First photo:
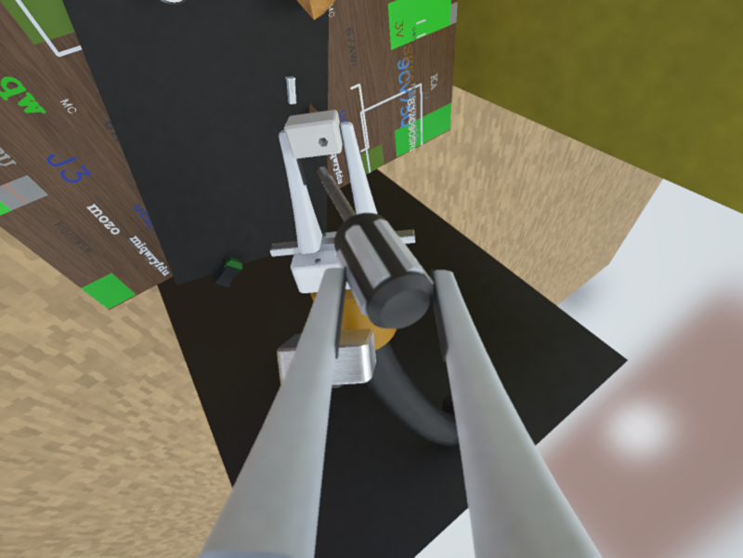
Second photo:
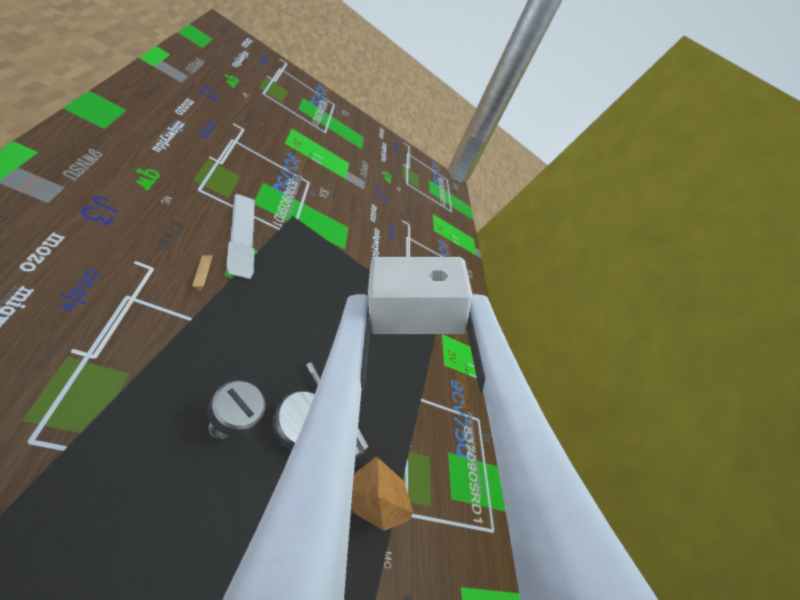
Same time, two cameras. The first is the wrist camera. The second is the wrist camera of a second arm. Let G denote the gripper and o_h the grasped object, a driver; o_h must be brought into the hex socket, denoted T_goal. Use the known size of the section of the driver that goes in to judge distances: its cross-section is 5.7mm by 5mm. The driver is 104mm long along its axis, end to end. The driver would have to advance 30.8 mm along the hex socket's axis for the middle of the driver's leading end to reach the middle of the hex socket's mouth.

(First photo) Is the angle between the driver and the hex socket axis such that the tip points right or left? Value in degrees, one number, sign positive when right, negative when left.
-18.9
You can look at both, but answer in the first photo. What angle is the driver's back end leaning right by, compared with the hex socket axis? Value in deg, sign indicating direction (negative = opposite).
18.9
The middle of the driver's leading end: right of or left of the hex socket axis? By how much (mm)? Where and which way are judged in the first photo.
2.8 mm right
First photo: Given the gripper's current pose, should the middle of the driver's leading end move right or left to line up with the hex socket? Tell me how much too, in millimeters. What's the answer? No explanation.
2.8 mm left
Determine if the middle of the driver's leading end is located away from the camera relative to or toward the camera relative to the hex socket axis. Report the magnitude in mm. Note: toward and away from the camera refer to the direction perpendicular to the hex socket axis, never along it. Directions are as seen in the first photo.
0.7 mm away
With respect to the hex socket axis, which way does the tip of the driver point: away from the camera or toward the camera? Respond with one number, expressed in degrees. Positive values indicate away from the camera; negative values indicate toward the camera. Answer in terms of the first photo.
9.8
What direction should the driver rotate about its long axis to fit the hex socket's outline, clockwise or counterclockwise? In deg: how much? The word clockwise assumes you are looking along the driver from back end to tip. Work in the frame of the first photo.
12.5° counterclockwise
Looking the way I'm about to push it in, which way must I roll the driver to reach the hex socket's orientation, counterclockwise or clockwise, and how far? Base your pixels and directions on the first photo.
Counterclockwise, 12.5°.
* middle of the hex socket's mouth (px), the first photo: [323, 142]
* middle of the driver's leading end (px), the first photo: [321, 171]
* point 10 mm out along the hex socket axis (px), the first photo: [321, 150]
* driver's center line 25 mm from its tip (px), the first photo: [335, 193]
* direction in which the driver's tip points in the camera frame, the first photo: [-0.35, -0.63, 0.70]
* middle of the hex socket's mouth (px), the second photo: [438, 275]
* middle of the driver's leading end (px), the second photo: [456, 176]
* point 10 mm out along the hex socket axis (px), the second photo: [440, 246]
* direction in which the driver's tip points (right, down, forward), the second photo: [-0.36, 0.71, 0.60]
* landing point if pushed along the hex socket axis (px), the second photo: [446, 279]
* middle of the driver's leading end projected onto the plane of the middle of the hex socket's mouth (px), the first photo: [327, 144]
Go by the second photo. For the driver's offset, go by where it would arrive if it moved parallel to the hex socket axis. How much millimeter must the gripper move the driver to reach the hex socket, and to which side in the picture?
2.5 mm to the left
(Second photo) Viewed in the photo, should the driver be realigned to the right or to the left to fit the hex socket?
Left
